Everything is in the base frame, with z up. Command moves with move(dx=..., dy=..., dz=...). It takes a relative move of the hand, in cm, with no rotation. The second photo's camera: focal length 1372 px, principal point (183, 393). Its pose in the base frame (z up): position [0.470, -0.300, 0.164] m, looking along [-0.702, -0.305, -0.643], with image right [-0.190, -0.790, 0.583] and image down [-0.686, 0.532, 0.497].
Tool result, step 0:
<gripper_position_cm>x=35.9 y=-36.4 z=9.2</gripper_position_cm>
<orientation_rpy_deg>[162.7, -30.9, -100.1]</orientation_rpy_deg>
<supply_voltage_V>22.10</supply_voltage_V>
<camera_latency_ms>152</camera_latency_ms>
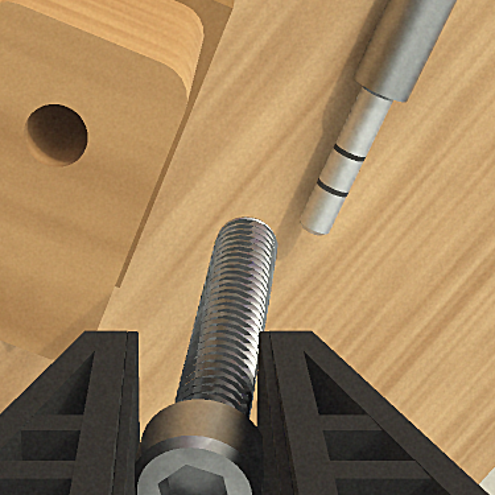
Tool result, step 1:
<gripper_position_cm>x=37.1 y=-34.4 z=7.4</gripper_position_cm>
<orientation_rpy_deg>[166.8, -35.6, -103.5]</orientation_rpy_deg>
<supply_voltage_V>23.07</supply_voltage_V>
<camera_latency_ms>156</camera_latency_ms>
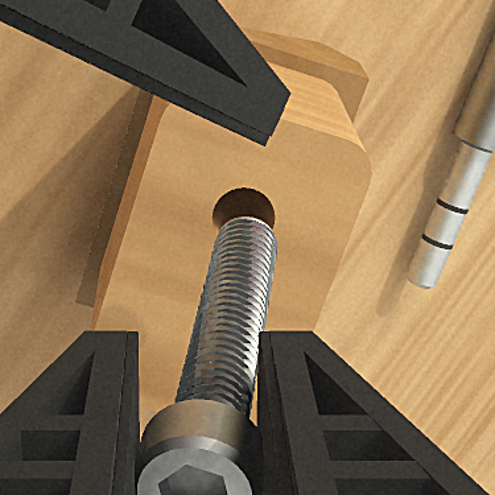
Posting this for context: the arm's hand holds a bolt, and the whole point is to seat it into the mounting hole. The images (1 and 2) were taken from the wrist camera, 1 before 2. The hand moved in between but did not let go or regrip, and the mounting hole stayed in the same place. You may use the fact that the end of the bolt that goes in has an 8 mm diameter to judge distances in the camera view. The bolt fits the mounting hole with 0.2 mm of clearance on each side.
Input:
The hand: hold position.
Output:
move(dx=0.0, dy=0.0, dz=0.0)

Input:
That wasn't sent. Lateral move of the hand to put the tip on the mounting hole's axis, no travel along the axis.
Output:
move(dx=0.0, dy=0.0, dz=0.0)

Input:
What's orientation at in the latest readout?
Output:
[166.8, -35.6, -103.5]

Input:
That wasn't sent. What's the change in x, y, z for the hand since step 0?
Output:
x=1.2 y=2.0 z=-1.8
